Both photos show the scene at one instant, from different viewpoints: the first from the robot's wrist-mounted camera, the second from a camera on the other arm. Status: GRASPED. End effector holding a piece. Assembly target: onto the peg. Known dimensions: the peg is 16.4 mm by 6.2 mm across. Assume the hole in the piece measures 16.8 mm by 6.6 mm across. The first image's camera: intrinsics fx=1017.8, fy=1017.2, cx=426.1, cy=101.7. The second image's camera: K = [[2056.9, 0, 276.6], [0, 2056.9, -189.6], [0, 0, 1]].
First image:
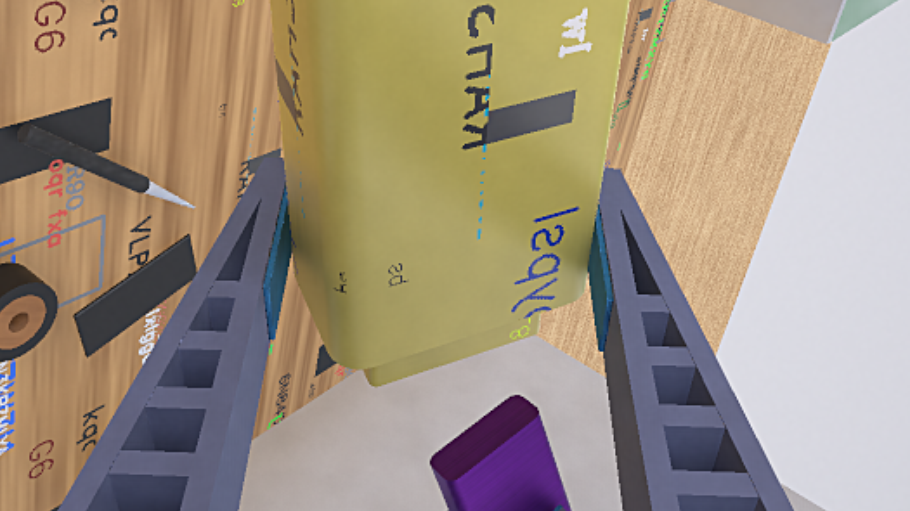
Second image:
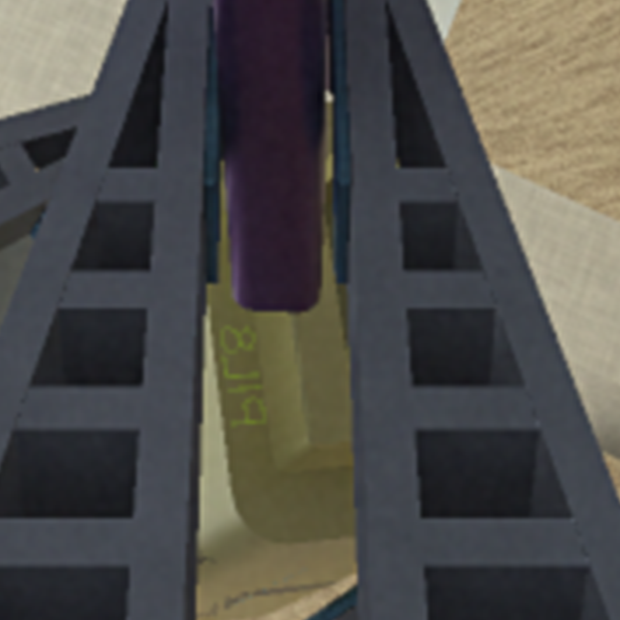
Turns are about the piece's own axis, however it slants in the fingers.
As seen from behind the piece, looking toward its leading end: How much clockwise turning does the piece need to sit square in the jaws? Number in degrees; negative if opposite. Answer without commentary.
24.7
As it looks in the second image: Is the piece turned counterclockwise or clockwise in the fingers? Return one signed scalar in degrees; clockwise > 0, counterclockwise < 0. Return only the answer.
24.7
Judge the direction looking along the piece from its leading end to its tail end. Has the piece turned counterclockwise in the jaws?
No
